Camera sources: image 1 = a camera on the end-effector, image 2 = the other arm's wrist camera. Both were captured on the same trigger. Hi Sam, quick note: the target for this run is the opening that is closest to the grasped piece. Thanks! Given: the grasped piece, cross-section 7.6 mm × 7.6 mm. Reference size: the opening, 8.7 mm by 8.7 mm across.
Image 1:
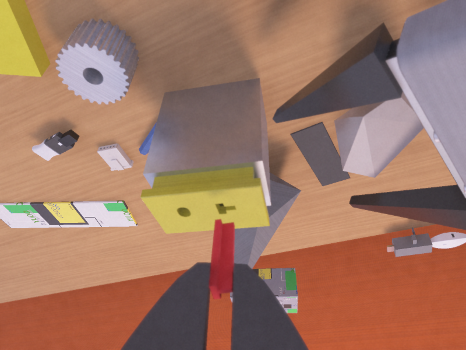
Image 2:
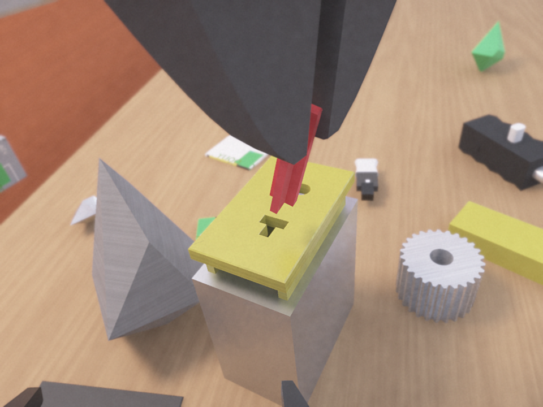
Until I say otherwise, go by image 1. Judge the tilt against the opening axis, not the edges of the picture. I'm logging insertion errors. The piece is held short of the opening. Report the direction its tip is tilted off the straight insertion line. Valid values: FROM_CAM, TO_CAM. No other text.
FROM_CAM
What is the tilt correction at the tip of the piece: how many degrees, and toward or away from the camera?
17° toward the camera
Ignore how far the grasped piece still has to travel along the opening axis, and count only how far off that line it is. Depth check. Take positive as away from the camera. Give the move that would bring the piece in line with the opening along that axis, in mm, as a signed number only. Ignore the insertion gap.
+5
